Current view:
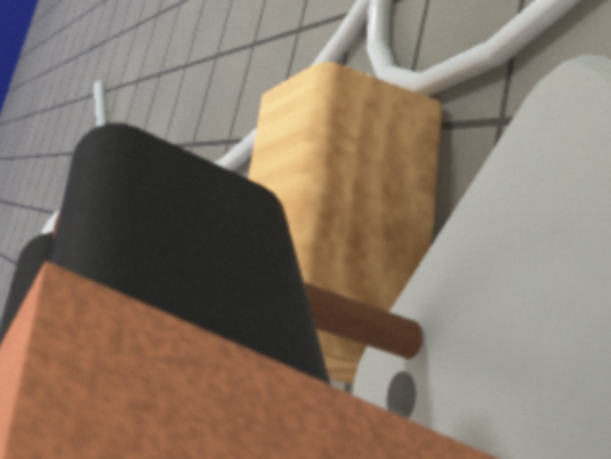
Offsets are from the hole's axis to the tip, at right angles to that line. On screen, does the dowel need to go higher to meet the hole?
No

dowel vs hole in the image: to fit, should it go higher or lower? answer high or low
low

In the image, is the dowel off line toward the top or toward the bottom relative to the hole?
Toward the top

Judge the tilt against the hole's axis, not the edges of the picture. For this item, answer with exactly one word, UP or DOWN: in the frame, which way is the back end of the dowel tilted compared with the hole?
UP

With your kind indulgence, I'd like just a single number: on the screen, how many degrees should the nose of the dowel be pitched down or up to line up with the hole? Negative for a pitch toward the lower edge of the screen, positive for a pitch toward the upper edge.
+2°

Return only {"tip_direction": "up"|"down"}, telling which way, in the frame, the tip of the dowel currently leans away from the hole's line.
{"tip_direction": "down"}
